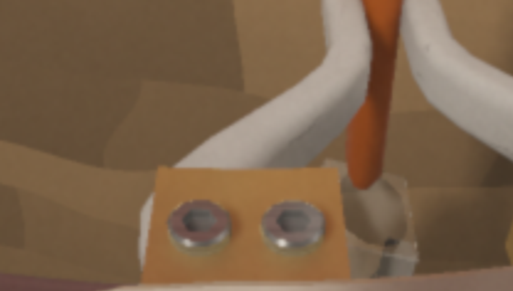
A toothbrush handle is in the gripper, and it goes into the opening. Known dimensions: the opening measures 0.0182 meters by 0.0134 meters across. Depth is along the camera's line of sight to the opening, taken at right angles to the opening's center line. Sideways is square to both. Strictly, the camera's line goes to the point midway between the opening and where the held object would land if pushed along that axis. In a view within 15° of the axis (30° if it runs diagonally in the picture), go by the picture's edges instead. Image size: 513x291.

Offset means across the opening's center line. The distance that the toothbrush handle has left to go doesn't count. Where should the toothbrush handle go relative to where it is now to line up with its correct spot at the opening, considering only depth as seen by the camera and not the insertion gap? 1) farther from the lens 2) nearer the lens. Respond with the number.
1
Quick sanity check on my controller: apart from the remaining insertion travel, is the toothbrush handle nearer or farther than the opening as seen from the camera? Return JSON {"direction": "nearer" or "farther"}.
{"direction": "nearer"}
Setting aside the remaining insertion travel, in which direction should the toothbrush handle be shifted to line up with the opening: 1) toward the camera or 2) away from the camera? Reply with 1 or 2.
2
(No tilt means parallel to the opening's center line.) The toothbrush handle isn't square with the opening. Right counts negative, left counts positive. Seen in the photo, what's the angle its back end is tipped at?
17°
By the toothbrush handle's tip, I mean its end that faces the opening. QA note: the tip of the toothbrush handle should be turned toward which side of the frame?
Left
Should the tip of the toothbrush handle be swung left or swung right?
It should be swung left.
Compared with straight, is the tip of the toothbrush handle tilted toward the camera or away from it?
The tip is tilted 10° away from the camera.
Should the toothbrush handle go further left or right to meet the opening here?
right
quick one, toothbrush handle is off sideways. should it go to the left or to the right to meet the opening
to the right
